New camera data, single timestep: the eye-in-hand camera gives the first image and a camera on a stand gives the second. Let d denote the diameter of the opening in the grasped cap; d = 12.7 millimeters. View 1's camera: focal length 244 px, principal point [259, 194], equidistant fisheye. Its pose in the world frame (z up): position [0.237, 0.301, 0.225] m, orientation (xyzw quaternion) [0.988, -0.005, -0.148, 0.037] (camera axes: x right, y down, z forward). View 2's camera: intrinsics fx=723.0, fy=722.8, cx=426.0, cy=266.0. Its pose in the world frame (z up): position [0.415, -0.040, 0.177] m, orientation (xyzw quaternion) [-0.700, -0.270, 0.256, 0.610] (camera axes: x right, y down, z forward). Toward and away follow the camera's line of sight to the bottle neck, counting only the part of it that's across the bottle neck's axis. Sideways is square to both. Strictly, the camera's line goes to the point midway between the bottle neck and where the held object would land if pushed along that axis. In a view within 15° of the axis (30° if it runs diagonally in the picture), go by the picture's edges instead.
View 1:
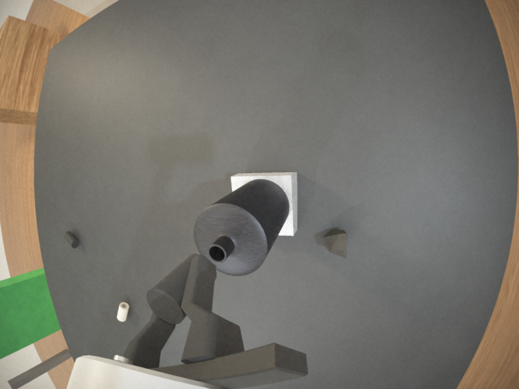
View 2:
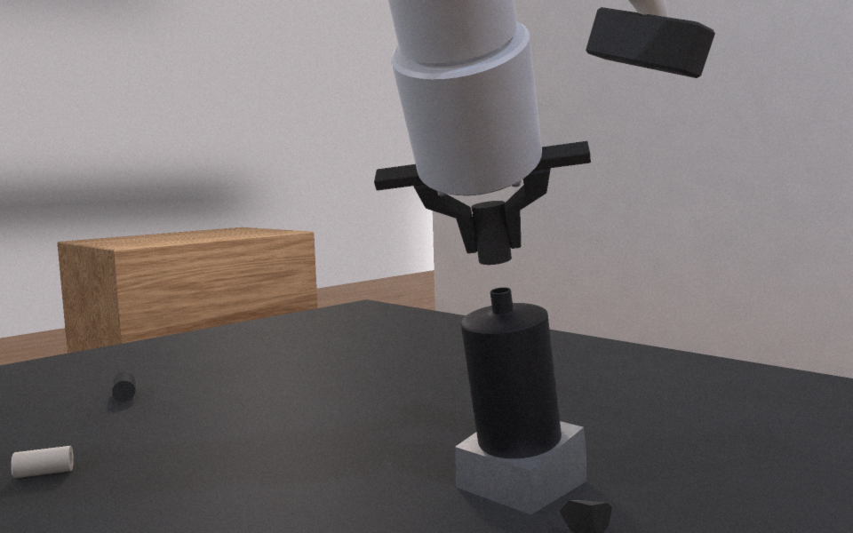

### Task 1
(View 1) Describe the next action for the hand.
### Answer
Shift the grasped cap 0.6 mm towards the camera. Then guide it straight on.
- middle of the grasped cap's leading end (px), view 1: [200, 269]
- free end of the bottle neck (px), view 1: [216, 253]
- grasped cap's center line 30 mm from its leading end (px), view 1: [164, 306]
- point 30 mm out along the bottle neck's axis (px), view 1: [187, 284]
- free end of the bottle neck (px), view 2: [500, 290]
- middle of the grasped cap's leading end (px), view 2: [495, 260]
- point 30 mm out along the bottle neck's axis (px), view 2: [493, 236]
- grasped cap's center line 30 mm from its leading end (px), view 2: [488, 204]
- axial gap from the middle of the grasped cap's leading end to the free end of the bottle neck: 16.7 mm
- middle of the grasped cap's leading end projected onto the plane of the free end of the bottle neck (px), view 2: [499, 290]
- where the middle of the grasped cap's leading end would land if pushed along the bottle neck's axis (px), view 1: [215, 253]
